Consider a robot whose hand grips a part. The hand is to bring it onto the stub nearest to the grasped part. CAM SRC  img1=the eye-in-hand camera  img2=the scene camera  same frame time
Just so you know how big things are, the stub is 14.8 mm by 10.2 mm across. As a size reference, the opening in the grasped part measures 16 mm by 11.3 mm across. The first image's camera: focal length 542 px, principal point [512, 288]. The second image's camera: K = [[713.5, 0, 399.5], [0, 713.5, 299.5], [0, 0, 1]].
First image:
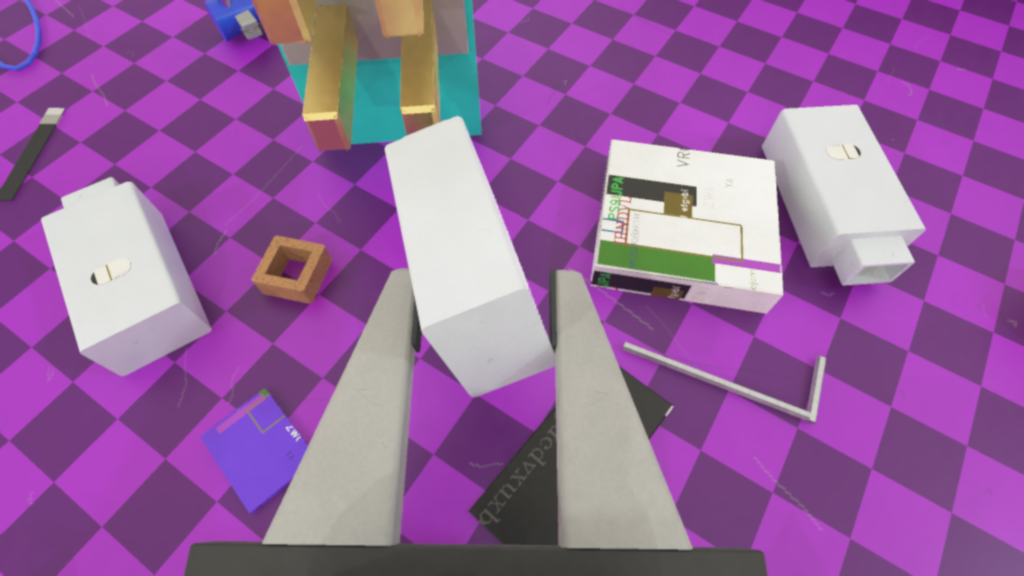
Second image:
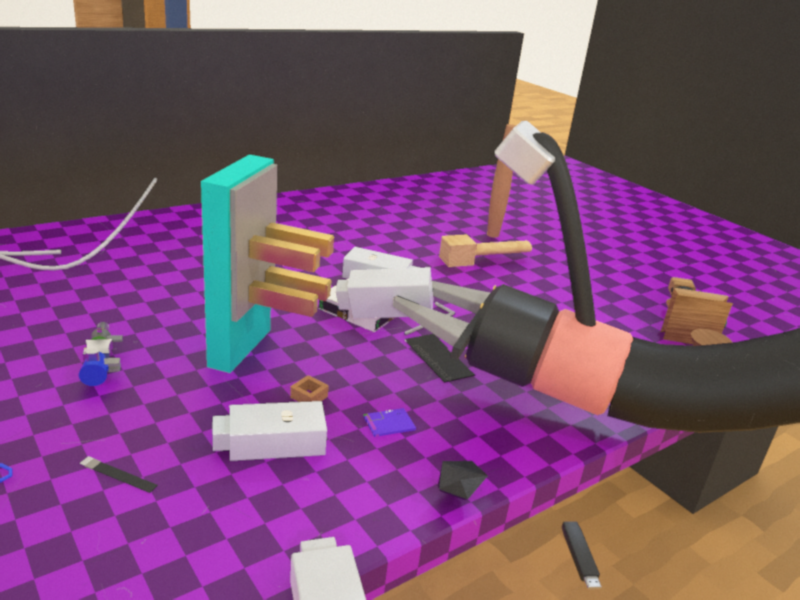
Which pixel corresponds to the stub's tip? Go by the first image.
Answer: [421, 128]
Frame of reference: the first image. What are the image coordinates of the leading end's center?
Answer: [436, 153]
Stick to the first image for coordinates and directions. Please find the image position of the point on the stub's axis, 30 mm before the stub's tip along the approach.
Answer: [423, 208]
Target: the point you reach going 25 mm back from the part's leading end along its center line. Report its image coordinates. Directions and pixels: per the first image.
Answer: [453, 206]
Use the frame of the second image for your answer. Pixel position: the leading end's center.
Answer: [338, 294]
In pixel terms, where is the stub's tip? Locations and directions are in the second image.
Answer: [329, 290]
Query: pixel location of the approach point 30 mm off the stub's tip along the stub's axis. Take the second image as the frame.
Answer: [365, 298]
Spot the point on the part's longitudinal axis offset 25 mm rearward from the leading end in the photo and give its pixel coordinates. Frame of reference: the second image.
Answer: [369, 293]
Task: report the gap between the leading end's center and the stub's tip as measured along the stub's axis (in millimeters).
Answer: 6.7
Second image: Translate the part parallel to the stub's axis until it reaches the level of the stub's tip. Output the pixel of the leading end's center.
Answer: [330, 292]
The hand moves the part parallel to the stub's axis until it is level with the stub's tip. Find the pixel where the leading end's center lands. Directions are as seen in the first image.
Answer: [436, 137]
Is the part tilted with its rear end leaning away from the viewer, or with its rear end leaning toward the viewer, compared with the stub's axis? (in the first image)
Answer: Toward
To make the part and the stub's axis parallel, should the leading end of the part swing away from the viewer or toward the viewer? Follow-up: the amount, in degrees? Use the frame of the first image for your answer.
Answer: 12° toward
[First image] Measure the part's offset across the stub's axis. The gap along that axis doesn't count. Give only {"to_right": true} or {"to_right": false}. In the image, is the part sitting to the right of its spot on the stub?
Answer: {"to_right": true}
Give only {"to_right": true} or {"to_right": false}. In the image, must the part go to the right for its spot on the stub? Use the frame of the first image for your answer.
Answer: {"to_right": false}
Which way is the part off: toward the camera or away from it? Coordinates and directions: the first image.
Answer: Away from the camera, 3.5 mm.
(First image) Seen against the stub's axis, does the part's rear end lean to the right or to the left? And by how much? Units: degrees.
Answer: 9° right
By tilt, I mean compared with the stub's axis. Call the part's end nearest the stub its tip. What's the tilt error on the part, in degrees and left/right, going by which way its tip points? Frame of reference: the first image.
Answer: 9° left
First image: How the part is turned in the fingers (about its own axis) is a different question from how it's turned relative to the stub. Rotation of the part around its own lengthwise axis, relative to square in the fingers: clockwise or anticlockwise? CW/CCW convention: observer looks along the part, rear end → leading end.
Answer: Anticlockwise
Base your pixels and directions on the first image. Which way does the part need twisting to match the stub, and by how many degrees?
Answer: Clockwise, 13°
